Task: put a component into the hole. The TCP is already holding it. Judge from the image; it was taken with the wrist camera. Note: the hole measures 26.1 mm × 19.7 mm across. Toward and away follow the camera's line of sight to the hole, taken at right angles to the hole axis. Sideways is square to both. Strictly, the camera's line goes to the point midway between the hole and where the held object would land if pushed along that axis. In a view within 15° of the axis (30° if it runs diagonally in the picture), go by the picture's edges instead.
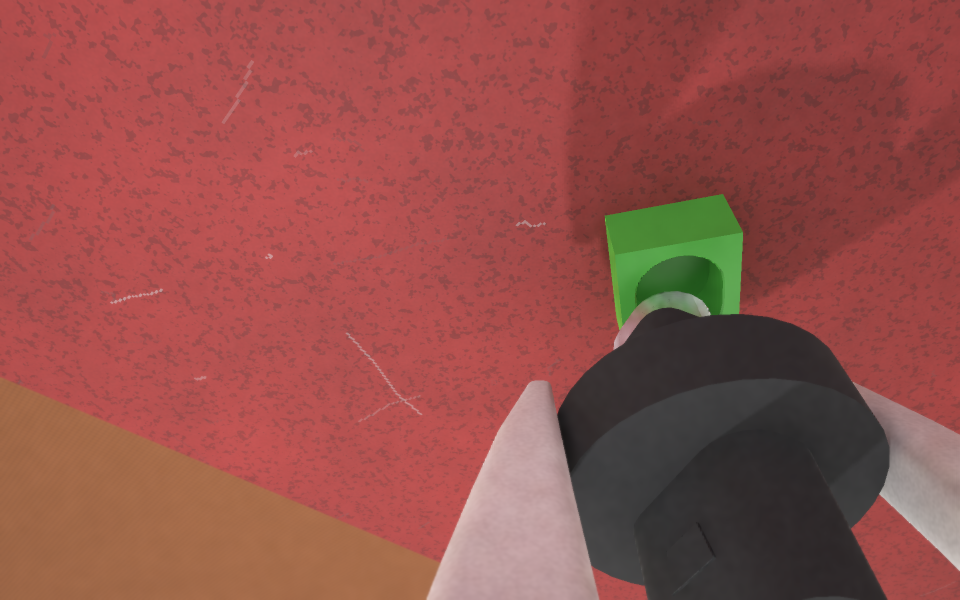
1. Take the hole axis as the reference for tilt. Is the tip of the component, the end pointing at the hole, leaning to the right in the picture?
No

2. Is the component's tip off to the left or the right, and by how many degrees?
The left, 2°

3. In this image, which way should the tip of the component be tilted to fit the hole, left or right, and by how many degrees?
Right, 2 degrees

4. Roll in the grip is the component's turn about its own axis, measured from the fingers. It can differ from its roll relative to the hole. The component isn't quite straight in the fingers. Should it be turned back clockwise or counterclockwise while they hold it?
It should be turned back counterclockwise, 23 degrees.

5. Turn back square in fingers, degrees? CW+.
-23°

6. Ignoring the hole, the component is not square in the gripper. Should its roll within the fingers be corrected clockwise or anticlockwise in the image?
Anticlockwise

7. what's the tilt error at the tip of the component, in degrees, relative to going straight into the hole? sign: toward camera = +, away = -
-5°

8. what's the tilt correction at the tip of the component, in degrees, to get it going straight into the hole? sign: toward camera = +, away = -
+5°

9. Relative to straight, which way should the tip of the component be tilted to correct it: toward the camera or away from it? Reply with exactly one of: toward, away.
toward

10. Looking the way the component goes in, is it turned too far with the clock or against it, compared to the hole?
With it

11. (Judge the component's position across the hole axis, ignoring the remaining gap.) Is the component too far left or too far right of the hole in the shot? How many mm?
Left, 6.4 mm

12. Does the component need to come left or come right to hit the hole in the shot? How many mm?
Right, 6.4 mm

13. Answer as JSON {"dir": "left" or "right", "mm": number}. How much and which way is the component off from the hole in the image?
{"dir": "left", "mm": 6.4}

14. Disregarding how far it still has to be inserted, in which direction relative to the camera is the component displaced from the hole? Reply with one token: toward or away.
away

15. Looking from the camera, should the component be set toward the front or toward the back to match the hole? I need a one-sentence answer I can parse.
It should be set toward the front.

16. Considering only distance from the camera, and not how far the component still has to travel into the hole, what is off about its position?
It is too far from the camera
